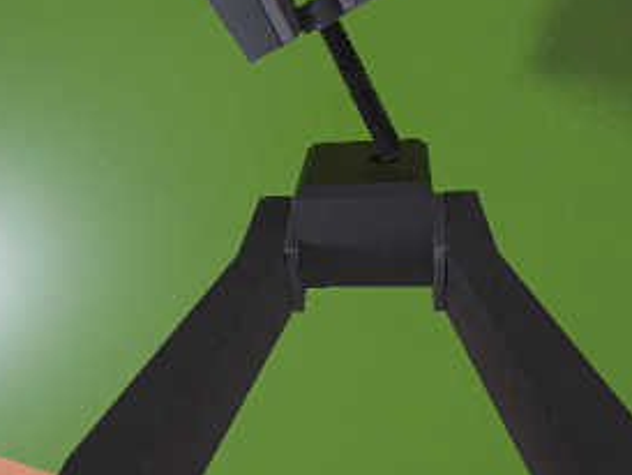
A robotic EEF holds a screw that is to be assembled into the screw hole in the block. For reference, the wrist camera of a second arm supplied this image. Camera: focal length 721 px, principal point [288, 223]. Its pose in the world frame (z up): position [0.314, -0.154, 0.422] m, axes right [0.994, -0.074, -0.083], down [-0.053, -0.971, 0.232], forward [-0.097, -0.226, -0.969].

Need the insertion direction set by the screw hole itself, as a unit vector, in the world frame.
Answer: [0.00, -0.98, -0.22]
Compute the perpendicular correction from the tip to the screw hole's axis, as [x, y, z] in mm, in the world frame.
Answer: [-1.7, 0.8, -3.7]
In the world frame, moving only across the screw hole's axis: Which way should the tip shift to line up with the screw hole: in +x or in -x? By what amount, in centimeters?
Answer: -x, 0.17 cm
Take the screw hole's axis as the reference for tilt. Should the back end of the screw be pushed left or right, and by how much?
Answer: Right, 23.4°
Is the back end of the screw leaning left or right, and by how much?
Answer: Left, 23.4°
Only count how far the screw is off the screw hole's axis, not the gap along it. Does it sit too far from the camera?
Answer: No.
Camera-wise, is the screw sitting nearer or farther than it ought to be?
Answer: nearer
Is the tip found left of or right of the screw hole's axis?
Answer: right
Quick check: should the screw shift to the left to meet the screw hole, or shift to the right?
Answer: It should shift to the left.
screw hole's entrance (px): [383, 158]
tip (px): [393, 154]
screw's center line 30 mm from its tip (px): [322, 11]
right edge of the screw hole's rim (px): [399, 157]
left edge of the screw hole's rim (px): [367, 158]
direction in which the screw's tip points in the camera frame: [0.47, 0.84, 0.29]
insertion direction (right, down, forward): [0.09, 0.90, 0.43]
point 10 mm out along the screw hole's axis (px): [381, 109]
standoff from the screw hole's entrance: 0.21 cm
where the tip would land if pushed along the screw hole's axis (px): [393, 164]
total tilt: 23.7°
